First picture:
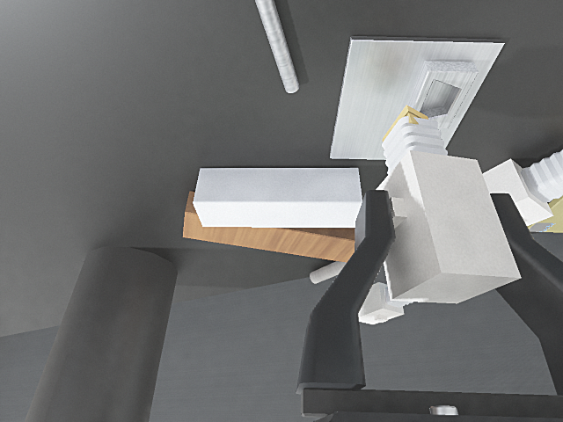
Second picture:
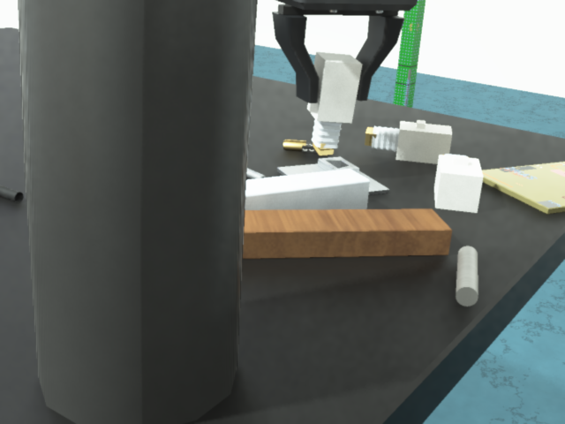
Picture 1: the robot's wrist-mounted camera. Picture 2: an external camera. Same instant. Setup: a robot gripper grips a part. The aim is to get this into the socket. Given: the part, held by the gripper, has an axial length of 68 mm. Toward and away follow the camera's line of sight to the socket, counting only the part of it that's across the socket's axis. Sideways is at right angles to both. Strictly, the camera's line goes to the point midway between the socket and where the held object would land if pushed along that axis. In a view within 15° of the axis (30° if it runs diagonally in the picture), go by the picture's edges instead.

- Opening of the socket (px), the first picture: (439, 102)
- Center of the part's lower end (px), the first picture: (406, 124)
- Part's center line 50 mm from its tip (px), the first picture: (436, 237)
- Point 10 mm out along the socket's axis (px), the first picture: (445, 118)
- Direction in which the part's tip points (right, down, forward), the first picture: [-0.02, -0.87, 0.50]
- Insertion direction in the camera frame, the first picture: [0.03, -0.83, 0.56]
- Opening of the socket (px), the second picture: (338, 163)
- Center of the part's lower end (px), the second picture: (323, 151)
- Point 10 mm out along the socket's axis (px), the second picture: (339, 150)
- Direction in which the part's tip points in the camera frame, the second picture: [-0.13, 0.90, 0.41]
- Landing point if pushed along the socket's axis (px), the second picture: (322, 165)
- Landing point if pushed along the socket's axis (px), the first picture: (401, 106)
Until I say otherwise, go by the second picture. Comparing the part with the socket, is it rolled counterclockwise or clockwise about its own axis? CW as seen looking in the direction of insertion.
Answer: Clockwise
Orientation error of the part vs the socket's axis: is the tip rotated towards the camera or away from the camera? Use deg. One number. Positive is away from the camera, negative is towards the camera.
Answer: +3
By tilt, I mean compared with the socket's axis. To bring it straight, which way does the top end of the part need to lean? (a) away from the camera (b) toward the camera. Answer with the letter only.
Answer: a
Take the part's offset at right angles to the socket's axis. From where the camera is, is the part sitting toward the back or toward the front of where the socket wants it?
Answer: front
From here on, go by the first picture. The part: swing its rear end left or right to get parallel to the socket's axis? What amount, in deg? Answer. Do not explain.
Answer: 0 degrees
